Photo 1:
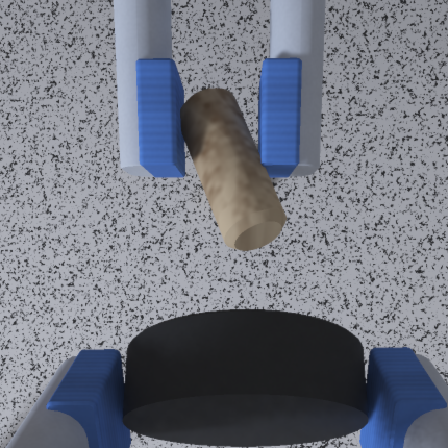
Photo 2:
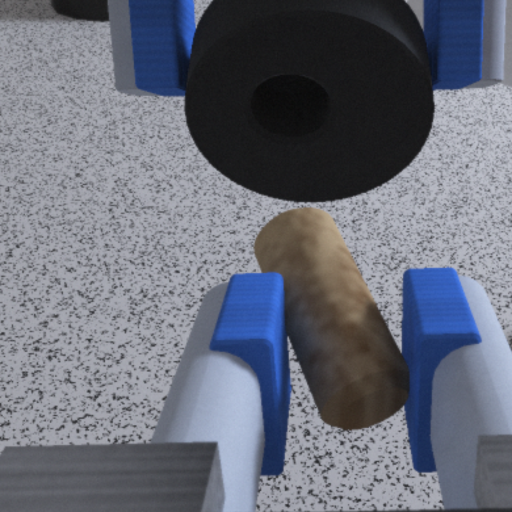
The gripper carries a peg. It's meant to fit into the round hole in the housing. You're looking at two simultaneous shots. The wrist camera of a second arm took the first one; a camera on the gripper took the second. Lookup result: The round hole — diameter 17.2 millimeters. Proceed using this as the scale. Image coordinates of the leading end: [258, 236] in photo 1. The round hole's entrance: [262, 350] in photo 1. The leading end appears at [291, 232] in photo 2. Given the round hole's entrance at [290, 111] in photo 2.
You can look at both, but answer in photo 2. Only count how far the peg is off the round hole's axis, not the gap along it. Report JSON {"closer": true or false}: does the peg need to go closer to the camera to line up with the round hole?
{"closer": true}
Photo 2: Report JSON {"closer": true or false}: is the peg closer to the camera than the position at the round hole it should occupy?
{"closer": false}
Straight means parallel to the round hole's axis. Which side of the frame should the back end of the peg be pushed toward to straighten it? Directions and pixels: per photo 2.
Left
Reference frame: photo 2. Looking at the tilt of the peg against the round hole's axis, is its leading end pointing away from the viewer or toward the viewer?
Away
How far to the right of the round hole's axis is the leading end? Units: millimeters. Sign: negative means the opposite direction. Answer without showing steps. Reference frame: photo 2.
0.6
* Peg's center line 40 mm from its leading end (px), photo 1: [205, 109]
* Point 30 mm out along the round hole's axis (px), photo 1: [260, 234]
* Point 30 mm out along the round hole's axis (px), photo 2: [288, 221]
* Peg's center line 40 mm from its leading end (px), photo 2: [371, 406]
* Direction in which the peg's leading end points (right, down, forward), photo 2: [-0.35, -0.77, 0.53]
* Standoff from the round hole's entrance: 30.8 mm
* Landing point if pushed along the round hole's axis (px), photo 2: [293, 119]
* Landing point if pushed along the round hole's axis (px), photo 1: [259, 353]
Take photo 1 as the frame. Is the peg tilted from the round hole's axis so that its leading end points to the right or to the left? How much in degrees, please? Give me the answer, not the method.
Right, 20 degrees
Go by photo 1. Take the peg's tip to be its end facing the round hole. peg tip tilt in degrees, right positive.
20
